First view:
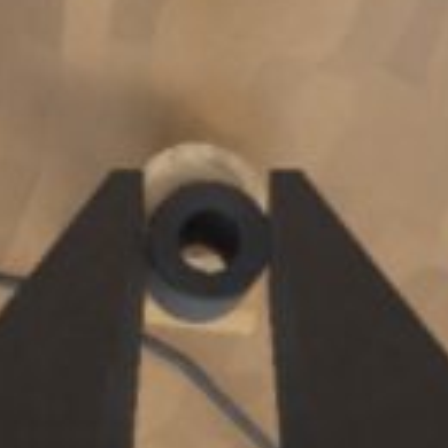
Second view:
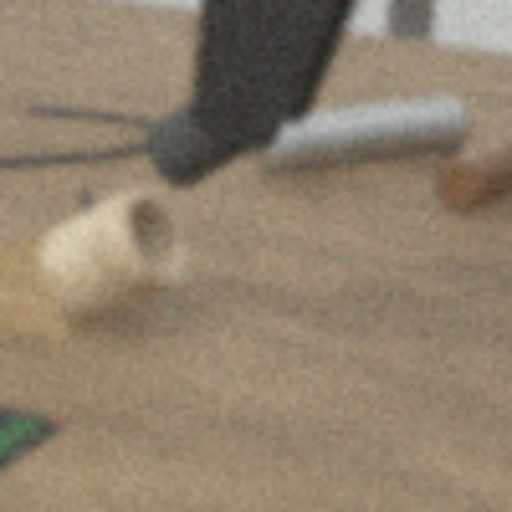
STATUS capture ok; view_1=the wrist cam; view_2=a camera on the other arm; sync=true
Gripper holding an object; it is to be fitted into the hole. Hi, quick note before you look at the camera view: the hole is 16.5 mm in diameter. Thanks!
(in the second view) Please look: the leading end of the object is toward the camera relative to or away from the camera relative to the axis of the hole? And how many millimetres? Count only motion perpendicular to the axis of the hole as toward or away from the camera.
toward, 1.6 mm

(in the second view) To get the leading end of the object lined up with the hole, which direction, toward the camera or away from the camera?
away

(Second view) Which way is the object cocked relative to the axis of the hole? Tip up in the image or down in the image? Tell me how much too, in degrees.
down, 3 degrees

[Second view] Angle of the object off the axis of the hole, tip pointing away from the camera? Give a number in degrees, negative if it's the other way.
4
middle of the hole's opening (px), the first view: [196, 206]
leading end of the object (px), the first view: [197, 272]
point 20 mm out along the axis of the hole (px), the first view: [195, 163]
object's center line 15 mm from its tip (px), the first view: [204, 252]
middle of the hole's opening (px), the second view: [156, 237]
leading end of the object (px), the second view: [170, 156]
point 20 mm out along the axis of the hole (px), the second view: [236, 198]
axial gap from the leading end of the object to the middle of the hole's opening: 11.9 mm
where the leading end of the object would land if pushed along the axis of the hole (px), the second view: [124, 180]
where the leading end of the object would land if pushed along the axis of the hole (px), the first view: [197, 289]
